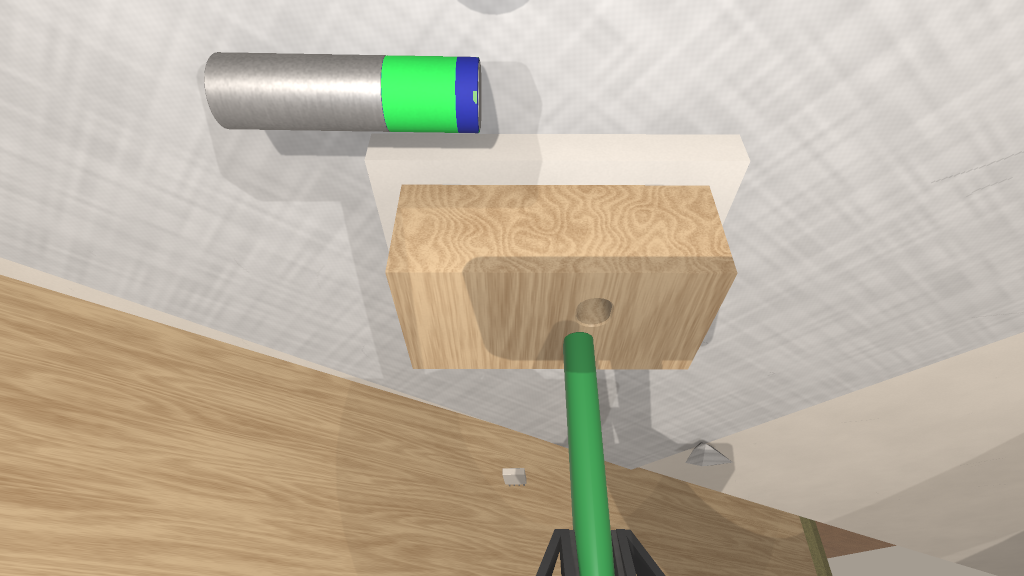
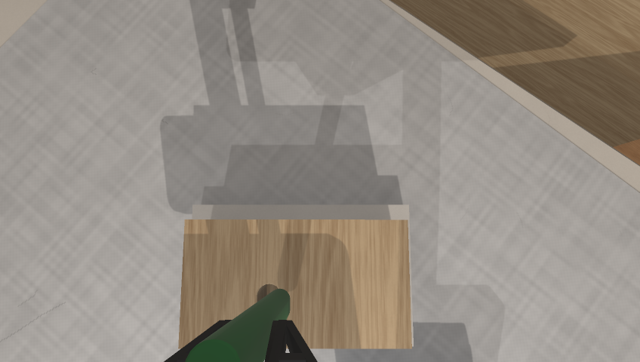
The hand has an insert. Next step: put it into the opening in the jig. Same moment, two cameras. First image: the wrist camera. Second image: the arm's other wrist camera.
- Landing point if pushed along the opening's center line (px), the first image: (575, 313)
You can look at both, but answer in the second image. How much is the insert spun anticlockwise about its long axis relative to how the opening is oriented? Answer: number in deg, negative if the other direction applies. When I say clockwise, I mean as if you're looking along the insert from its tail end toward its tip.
0
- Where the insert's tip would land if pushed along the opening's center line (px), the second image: (282, 300)
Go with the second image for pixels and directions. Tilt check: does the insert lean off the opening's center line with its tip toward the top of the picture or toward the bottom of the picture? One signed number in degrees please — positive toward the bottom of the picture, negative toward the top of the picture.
3
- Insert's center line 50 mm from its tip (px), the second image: (254, 333)
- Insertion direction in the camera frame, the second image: [0.00, 0.13, 0.99]
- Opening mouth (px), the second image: (268, 301)
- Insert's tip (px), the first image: (577, 341)
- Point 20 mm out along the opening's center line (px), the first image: (601, 376)
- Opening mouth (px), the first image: (594, 313)
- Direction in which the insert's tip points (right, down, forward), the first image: [0.00, -0.83, 0.56]
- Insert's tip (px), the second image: (279, 304)
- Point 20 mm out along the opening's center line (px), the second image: (260, 312)
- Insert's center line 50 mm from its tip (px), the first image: (592, 544)
